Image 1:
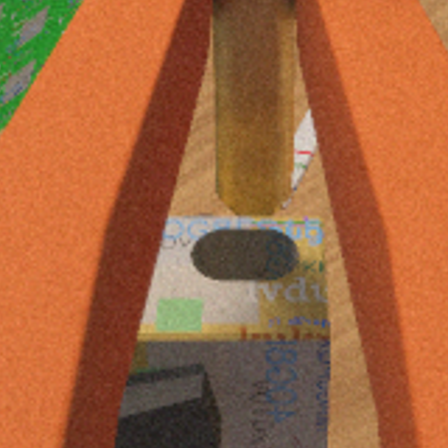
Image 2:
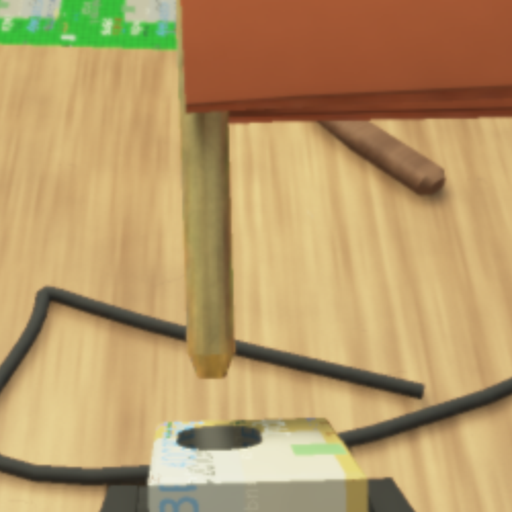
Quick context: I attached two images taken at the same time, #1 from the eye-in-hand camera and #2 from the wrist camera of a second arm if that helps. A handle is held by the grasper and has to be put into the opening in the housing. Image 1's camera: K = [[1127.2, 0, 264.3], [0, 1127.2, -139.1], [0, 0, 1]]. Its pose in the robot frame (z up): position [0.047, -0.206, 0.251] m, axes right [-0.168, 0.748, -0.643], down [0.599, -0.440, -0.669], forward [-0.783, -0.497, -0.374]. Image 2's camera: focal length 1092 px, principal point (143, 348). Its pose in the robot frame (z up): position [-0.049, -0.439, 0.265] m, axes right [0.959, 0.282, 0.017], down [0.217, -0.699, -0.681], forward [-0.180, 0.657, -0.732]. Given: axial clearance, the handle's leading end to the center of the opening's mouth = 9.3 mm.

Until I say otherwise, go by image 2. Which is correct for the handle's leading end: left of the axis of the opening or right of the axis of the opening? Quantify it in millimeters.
left, 0.8 mm

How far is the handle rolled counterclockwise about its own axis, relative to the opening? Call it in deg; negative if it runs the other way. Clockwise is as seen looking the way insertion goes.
0

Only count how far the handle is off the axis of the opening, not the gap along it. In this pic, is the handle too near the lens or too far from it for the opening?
Too far

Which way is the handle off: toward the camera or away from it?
Away from the camera, 1.6 mm.

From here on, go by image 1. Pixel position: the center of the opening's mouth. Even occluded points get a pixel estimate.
(245, 253)

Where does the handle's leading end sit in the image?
(254, 208)

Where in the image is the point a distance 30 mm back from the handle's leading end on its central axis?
(254, 60)

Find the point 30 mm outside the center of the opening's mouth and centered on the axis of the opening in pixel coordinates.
(243, 111)

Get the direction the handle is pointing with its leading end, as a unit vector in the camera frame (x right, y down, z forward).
[0.00, 0.91, 0.40]

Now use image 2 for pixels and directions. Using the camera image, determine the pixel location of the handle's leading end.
(211, 375)

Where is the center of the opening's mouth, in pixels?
(219, 437)

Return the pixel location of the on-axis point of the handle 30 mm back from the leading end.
(205, 176)

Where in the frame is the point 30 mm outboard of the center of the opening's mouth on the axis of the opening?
(212, 238)

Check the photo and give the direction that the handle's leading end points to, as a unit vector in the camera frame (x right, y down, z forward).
[0.04, 0.99, 0.12]

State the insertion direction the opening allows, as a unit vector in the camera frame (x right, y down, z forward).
[0.04, 0.99, 0.12]

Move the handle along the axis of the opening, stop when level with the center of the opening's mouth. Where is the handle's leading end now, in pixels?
(213, 435)

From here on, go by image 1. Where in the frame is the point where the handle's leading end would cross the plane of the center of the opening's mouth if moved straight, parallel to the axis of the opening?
(254, 250)

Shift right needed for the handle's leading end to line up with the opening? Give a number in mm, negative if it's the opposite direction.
-1.7

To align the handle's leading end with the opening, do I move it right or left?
left
